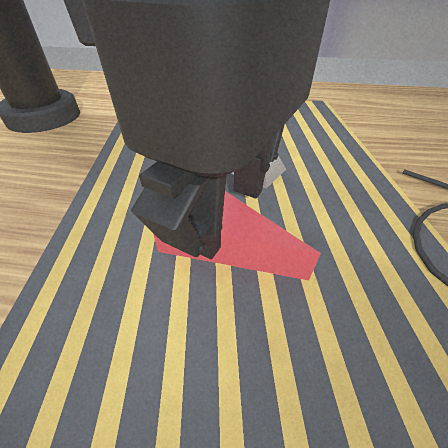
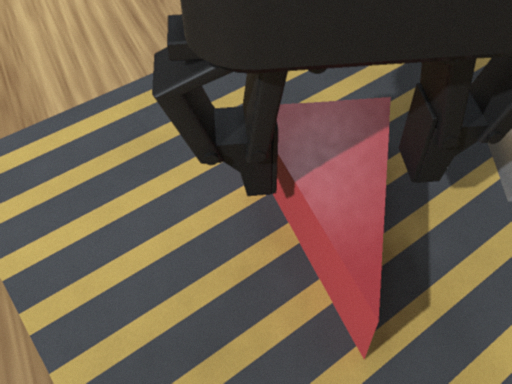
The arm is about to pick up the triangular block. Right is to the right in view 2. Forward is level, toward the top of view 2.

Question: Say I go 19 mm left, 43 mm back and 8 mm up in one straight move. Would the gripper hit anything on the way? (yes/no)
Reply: no
